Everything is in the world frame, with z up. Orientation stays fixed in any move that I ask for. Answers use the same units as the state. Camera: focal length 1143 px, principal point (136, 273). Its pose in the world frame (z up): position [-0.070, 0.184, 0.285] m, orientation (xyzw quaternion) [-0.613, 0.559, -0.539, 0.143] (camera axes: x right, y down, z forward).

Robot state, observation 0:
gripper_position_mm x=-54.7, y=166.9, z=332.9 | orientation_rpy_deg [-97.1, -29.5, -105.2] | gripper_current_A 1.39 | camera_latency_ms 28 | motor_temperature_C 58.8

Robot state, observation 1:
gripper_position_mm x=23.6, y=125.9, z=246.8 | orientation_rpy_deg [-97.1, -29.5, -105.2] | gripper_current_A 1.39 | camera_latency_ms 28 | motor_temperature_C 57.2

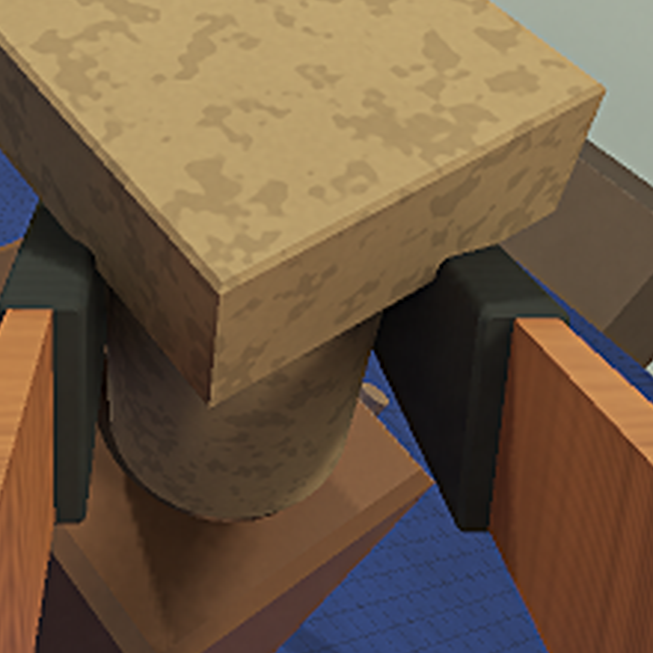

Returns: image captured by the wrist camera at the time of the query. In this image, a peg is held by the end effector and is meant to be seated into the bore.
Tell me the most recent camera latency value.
28 ms
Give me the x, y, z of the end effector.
x=23.6, y=125.9, z=246.8
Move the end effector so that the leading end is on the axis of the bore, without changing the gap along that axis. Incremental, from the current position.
x=3.9, y=0.1, z=1.5
